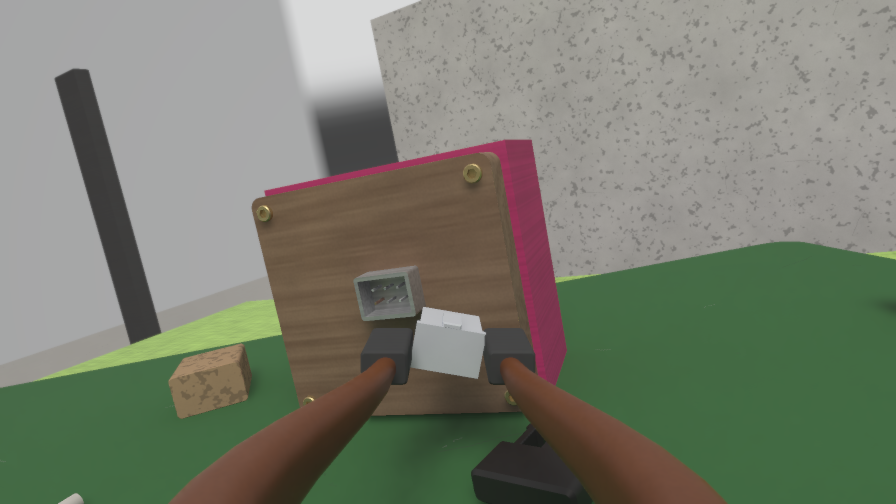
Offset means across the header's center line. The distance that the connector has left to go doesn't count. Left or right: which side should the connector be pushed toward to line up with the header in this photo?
left
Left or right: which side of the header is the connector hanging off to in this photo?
right
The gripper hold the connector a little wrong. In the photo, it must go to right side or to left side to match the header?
Left side
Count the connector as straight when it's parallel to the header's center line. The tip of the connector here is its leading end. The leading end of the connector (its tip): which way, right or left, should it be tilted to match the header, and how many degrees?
Right, 19°
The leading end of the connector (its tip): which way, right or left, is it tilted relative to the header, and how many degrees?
Left, 19°
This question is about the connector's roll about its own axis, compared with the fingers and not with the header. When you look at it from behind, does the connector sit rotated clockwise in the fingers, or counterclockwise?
clockwise
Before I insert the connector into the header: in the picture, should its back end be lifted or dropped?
Dropped
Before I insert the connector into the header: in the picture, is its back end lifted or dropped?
Lifted
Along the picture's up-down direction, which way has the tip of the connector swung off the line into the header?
Downward
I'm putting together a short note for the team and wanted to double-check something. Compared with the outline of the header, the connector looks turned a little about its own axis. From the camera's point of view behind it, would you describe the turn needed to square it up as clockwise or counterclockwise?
Counterclockwise
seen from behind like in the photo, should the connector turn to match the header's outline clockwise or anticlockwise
anticlockwise
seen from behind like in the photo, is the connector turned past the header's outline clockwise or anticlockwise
clockwise
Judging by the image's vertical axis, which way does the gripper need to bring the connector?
Up
